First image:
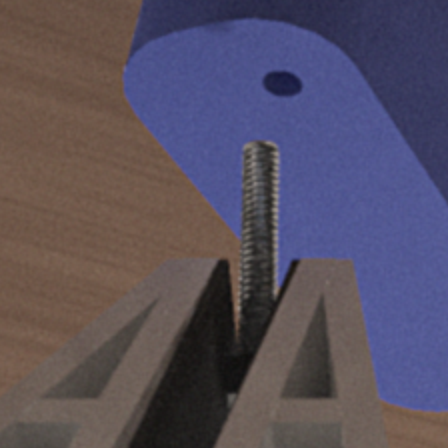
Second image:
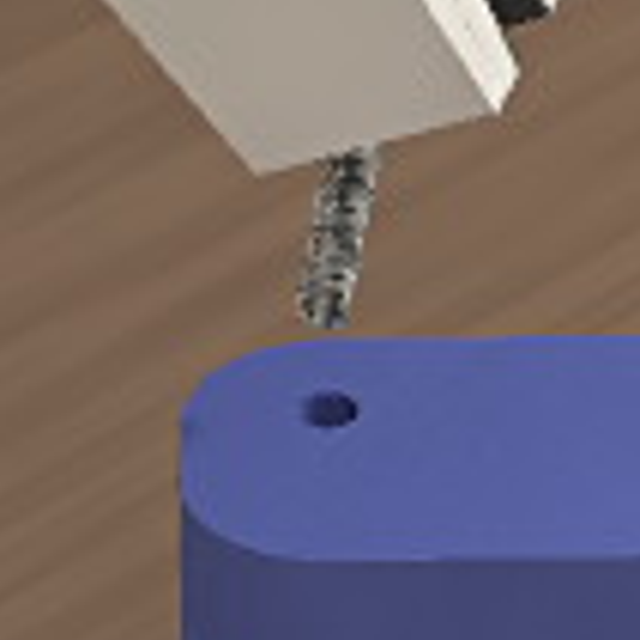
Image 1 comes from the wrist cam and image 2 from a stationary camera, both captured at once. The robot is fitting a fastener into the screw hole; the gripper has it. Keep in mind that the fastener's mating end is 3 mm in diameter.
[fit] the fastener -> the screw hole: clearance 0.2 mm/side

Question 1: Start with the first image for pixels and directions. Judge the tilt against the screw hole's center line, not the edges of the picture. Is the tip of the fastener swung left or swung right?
It's swung left.

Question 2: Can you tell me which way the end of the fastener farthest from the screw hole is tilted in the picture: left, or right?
Right

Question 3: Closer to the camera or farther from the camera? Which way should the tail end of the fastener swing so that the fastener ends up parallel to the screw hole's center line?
Closer

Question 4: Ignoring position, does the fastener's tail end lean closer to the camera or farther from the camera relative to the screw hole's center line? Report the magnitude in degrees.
7° farther

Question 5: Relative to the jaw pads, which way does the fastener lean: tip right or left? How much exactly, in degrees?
6° left
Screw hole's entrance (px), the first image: (282, 84)
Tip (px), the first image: (261, 148)
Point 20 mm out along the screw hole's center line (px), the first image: (247, 279)
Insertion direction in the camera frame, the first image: [0.00, -0.76, 0.65]
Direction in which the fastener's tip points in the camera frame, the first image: [-0.10, -0.85, 0.52]
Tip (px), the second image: (320, 315)
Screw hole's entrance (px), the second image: (328, 410)
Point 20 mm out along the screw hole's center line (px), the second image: (322, 114)
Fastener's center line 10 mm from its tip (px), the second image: (350, 164)
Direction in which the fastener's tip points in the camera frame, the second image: [-0.25, 0.82, 0.52]
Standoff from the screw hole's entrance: 7.0 mm
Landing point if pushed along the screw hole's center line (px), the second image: (322, 417)
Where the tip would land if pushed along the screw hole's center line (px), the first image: (273, 83)
